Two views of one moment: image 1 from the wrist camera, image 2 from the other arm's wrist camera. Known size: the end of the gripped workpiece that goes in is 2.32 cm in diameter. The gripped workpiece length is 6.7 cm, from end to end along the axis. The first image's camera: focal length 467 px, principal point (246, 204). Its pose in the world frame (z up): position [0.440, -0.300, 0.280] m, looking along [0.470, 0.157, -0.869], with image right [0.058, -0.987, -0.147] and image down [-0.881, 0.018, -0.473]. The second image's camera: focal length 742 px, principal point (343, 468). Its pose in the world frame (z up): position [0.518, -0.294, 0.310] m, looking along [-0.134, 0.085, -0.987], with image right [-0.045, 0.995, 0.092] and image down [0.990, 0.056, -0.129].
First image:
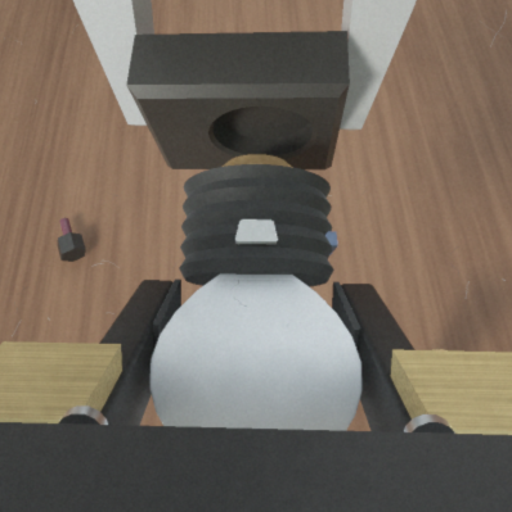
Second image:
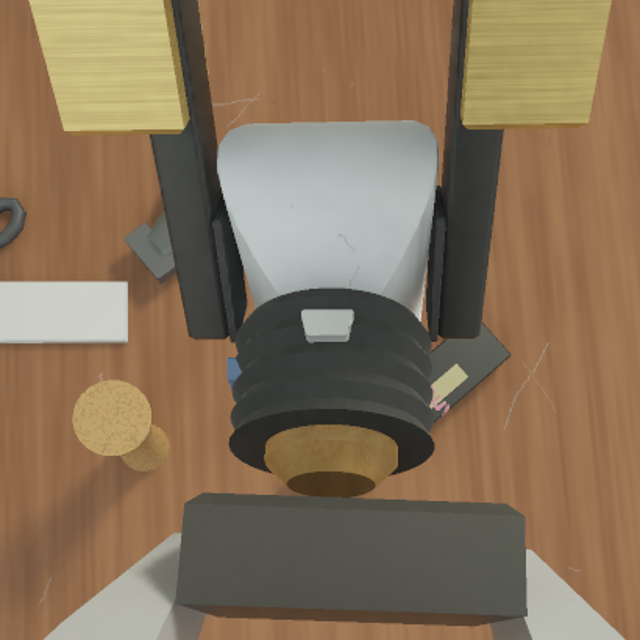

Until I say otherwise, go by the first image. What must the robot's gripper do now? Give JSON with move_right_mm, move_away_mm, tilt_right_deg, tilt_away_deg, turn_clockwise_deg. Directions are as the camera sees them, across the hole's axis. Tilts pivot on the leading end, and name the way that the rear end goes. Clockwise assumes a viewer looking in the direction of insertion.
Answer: {"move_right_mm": 1.1, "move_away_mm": -3.9, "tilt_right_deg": -2, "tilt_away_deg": -5, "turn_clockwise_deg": 0}
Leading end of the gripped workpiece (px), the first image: (257, 166)
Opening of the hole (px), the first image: (262, 136)
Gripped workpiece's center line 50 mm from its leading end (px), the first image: (255, 378)
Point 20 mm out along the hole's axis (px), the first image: (259, 212)
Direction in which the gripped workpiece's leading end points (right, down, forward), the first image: [0.01, -0.96, 0.29]
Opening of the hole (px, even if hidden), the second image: (321, 517)
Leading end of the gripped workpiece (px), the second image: (331, 485)
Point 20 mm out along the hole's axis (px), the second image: (326, 402)
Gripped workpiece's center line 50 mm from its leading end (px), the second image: (335, 240)
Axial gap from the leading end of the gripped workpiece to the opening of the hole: 6.3 mm
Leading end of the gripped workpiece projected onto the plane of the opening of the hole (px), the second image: (329, 521)
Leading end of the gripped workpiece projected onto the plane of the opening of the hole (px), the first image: (257, 144)
